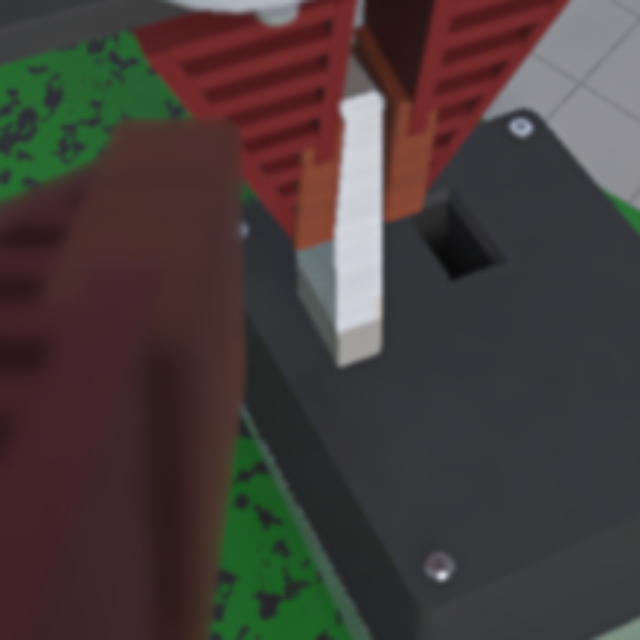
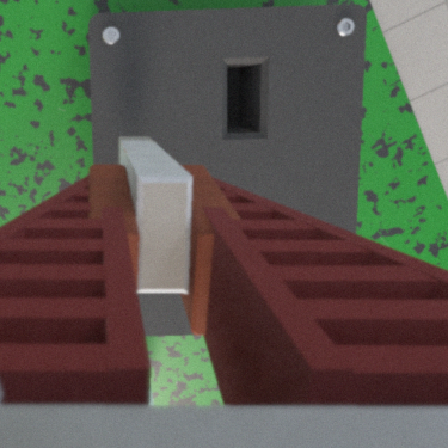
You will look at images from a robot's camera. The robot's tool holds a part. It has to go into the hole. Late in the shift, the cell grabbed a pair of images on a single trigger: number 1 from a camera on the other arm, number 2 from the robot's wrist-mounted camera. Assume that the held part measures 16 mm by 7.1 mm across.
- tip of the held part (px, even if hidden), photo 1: (339, 326)
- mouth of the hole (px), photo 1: (450, 233)
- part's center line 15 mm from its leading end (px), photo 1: (337, 263)
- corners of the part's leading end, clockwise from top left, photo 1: (305, 300), (337, 289), (374, 353), (341, 364)
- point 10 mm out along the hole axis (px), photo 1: (452, 193)
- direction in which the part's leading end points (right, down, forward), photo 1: [0.01, 0.72, 0.69]
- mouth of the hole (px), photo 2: (245, 98)
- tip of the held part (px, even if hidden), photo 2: (133, 169)
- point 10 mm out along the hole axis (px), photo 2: (258, 99)
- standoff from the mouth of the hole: 7.7 mm
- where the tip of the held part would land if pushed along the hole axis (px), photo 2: (131, 164)
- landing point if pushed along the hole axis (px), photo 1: (339, 356)

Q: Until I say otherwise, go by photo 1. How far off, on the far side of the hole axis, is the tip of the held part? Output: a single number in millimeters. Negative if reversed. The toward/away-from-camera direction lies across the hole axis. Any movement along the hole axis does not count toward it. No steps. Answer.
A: -27.7

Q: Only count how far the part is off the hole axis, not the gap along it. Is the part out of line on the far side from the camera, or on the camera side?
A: On the camera side, 27.7 mm.

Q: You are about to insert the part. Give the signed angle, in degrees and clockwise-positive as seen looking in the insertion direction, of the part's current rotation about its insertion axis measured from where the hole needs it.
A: +2°

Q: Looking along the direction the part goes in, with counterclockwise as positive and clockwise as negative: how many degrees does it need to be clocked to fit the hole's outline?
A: 2°

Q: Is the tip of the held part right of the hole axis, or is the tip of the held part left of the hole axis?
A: left

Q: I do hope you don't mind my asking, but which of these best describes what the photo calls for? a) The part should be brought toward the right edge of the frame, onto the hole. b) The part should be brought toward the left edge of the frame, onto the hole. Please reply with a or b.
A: a

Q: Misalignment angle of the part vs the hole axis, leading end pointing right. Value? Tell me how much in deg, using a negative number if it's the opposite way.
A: 0

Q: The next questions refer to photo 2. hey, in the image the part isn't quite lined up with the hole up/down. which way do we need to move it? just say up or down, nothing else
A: up

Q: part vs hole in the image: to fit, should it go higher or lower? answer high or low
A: high
